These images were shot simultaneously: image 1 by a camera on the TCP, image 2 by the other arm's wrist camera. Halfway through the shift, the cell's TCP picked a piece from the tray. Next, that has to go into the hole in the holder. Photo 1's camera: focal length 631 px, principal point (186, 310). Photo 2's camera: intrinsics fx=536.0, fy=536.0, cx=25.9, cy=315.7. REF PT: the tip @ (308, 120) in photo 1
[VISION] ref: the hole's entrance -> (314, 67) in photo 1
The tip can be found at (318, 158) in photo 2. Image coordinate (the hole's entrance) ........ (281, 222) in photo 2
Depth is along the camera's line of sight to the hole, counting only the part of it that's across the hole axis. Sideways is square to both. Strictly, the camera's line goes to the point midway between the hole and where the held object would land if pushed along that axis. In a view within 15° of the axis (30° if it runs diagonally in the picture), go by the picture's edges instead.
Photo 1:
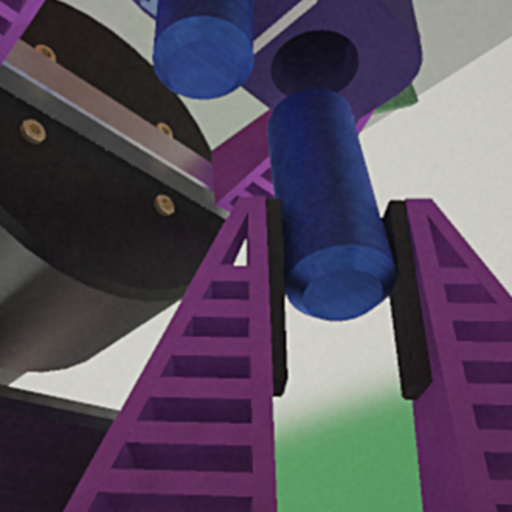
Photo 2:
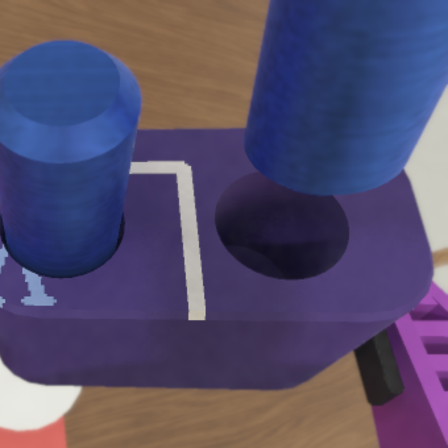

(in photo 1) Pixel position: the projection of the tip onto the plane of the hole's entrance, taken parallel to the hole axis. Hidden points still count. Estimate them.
(304, 67)
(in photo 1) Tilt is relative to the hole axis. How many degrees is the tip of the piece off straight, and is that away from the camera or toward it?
12°, away from the camera
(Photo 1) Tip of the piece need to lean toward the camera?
Yes
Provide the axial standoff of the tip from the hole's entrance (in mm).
12 mm
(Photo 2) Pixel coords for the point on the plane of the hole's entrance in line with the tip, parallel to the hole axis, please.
(270, 230)
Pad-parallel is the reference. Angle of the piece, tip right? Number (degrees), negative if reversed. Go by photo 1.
-2
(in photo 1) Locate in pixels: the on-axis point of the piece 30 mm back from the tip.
(333, 249)
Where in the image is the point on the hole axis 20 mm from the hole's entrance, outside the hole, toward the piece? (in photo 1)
(321, 156)
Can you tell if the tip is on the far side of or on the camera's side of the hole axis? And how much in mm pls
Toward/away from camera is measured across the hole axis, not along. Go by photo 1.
0 mm
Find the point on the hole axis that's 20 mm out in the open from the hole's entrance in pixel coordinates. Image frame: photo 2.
(373, 84)
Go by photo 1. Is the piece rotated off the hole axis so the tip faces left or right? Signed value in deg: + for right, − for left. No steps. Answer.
-4
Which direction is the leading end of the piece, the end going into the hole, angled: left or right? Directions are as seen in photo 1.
left
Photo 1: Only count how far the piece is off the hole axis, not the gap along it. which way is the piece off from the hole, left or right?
left
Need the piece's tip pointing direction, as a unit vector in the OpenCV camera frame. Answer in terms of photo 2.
[0.18, 0.55, 0.82]
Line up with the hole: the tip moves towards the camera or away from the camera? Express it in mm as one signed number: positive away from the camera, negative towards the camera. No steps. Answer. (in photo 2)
2
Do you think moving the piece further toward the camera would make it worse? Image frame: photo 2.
Yes
